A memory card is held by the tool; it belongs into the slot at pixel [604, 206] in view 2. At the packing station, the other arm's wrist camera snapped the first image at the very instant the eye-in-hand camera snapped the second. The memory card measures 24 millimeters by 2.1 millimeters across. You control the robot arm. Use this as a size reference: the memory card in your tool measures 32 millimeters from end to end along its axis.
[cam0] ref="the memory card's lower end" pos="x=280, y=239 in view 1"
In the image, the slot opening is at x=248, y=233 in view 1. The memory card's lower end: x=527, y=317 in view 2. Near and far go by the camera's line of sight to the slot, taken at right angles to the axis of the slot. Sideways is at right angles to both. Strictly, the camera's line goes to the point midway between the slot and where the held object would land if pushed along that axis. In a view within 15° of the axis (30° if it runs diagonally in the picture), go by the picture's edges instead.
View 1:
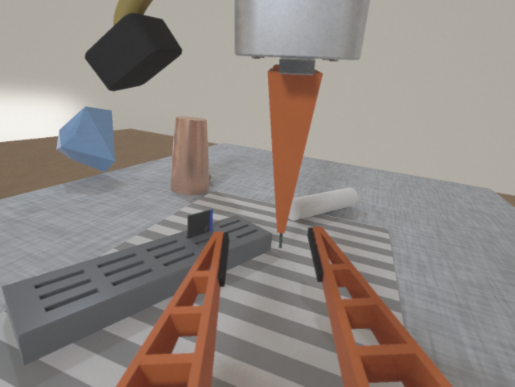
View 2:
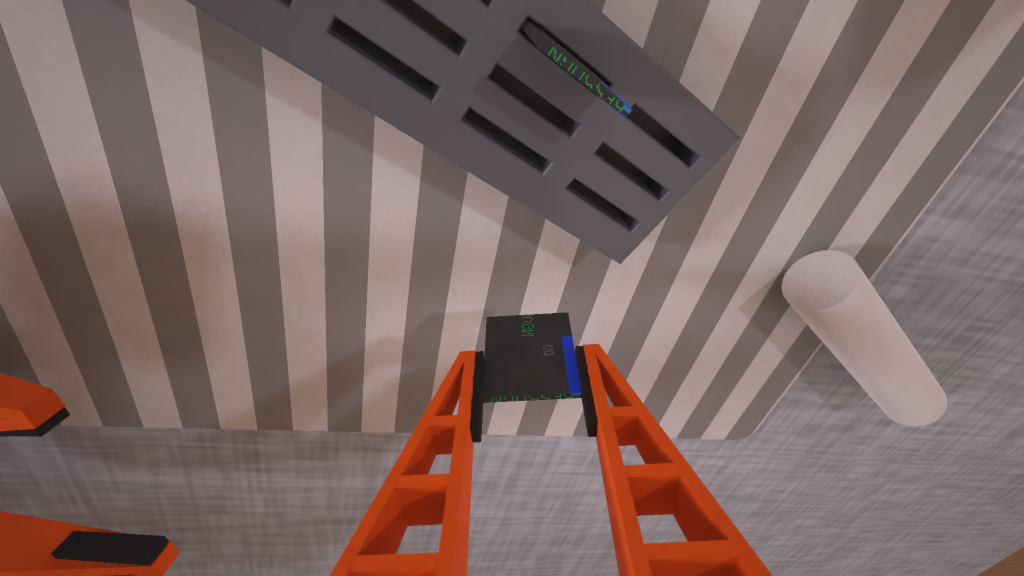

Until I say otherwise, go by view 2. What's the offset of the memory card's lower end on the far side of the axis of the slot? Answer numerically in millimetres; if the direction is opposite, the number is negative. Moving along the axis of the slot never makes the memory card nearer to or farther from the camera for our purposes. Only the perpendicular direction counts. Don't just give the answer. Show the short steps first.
View 2: leading end at x=527, y=317, slot at x=604, y=206
View 1: leading end at x=280, y=239, slot at x=248, y=233
Let g be the gap along the axis, d the offset away from view 2's camera, and s the offset to the right in view 2
s ≈ -32.0 mm
In view 2 it looks 15.9 mm out along the axis: 0.54 g + 0.82 d + 0.17 s = 15.9
In view 1 it looks -2.1 mm out along the axis: 0.89 g + 0.11 d + 0.44 s = -2.1
Solving: g = 11.2 mm, d = 18.7 mm
So: +18.7

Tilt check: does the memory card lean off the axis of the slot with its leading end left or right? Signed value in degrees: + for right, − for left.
+5

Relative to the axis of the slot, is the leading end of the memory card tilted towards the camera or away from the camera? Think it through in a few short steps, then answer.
Leading end at x=527, y=317
30 mm back along its center line: x=531, y=391
If it were straight, that would be at x=546, y=395
The difference has a component of 7.2 px towards the camera
At about 2.74 px/mm, that's 7.2 / 2.74 = 2.6 mm
Its rear end leans asin(2.6 / 30) = 5° that way, so its leading end points away from the camera
So: away

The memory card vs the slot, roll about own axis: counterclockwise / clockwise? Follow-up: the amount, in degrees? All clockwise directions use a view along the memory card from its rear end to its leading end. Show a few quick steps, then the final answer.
Across its leading end, its midline runs from x=486, y=319 to x=568, y=314
Matched to the slot, that would run from x=493, y=297 to x=559, y=335
So it's rolled about 39° counterclockwise
So: 39 degrees counterclockwise
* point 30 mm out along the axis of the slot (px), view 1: x=251, y=201
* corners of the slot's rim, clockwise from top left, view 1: x=235, y=236, x=256, y=228, x=259, y=230, x=238, y=238
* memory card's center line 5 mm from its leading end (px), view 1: x=281, y=233
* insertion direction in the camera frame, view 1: [-0.10, 0.94, 0.33]
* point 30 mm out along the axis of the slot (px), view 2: x=639, y=266
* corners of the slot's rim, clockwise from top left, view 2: x=574, y=178, x=639, y=222, x=631, y=232, x=566, y=189
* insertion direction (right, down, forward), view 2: [-0.13, -0.60, 0.79]
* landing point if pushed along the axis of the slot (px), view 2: x=521, y=293
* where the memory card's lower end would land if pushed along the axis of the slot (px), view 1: x=278, y=251
